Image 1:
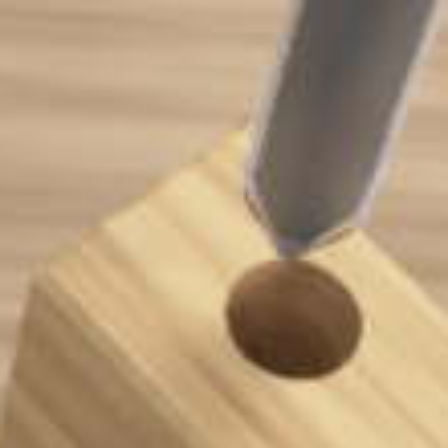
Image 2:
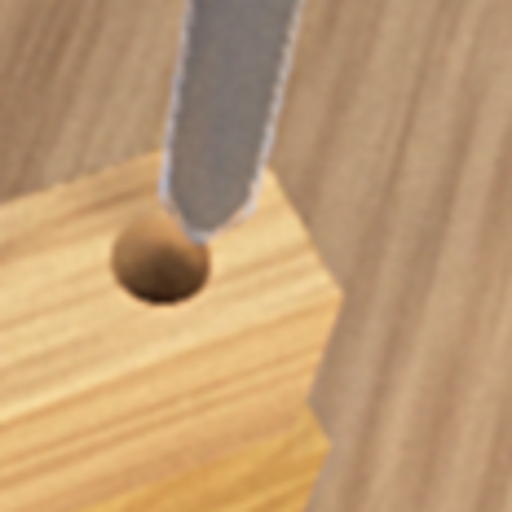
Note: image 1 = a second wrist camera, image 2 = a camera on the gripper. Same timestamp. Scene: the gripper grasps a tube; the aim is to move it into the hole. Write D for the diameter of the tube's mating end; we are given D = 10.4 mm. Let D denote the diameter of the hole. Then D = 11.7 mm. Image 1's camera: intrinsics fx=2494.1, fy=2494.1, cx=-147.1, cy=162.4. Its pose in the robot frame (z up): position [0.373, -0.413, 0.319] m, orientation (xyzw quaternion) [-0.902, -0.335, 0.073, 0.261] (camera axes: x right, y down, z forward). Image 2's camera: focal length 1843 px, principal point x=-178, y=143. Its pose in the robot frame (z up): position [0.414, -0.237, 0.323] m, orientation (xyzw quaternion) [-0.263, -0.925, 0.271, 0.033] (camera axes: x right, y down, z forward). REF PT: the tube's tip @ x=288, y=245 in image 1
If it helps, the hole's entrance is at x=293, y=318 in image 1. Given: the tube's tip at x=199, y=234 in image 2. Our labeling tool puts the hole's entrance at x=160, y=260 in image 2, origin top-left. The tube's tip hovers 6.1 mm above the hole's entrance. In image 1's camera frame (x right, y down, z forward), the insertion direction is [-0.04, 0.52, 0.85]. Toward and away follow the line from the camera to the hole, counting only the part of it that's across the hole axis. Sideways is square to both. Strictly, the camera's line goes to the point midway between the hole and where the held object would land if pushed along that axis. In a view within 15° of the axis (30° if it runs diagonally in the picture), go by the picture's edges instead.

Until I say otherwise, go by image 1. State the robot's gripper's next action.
Move the tube 3 mm right and 3 mm to the near side. Then slide it straight in.
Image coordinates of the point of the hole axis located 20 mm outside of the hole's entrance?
x=343, y=198
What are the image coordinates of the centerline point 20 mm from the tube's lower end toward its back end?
x=330, y=117
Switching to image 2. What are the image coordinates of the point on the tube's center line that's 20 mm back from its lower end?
x=218, y=135
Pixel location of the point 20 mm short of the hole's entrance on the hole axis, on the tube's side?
x=175, y=172
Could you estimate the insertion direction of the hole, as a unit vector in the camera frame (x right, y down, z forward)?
[0.08, 0.52, 0.85]
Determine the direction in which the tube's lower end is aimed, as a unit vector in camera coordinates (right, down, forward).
[0.07, 0.55, 0.83]
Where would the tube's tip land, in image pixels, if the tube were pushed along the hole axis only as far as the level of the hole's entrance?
x=194, y=259
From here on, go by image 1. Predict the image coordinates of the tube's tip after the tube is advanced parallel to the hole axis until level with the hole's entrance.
x=275, y=280
